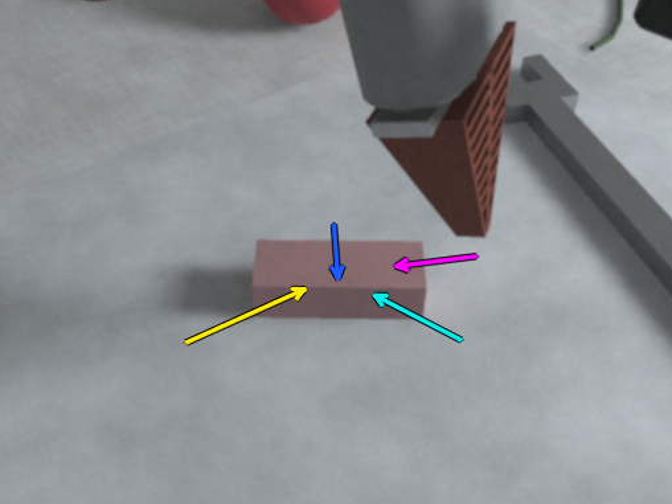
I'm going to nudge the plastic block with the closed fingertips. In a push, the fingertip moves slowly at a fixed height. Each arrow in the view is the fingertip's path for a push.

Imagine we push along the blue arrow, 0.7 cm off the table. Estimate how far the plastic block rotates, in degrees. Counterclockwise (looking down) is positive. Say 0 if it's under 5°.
0

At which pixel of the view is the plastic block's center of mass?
[338, 279]

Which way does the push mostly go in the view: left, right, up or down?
down
